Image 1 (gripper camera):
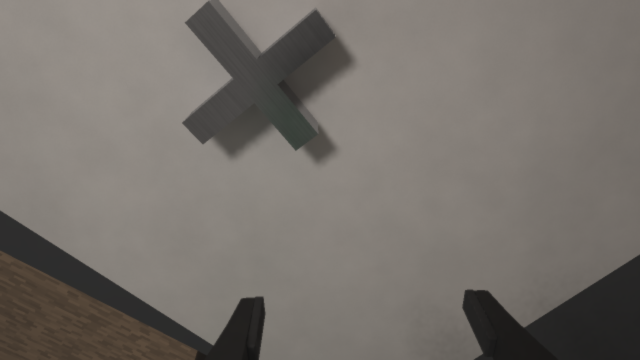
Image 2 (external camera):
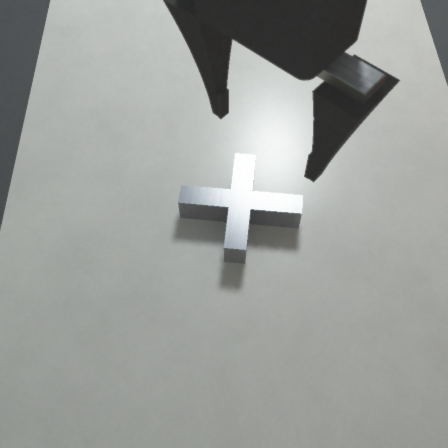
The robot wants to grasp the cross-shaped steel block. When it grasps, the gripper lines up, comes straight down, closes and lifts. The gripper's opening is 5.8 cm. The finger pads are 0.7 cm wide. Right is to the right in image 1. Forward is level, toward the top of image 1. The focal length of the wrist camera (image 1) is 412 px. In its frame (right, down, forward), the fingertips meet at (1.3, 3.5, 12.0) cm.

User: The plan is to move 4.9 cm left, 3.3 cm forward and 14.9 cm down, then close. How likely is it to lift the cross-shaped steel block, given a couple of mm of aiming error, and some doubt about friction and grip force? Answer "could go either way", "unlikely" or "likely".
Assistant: likely

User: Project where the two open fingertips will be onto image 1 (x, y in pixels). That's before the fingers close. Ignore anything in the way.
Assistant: (204, 81) and (303, 78)

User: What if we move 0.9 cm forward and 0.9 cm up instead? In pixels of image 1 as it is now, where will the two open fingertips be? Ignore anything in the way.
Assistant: (259, 304) and (479, 296)

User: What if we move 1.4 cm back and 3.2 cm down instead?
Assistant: (276, 274) and (429, 269)
